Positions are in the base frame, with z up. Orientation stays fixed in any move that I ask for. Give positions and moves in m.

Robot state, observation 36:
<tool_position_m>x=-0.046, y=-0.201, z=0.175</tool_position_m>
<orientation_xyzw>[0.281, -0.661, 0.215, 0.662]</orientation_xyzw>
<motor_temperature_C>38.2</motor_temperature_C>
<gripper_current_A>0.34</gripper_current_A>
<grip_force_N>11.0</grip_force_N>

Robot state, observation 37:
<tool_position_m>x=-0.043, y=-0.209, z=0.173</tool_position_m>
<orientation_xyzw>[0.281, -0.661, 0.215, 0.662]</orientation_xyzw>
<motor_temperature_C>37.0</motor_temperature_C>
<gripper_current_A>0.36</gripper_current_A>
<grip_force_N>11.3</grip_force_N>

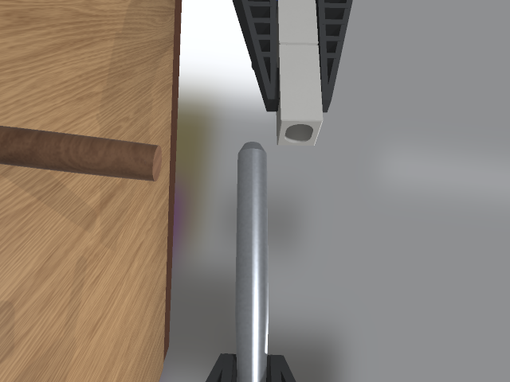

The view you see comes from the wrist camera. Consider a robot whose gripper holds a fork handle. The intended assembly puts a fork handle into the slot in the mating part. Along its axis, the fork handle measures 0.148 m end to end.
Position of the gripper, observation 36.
x=-0.046, y=-0.201, z=0.175
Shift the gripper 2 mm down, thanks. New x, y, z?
x=-0.043, y=-0.209, z=0.171
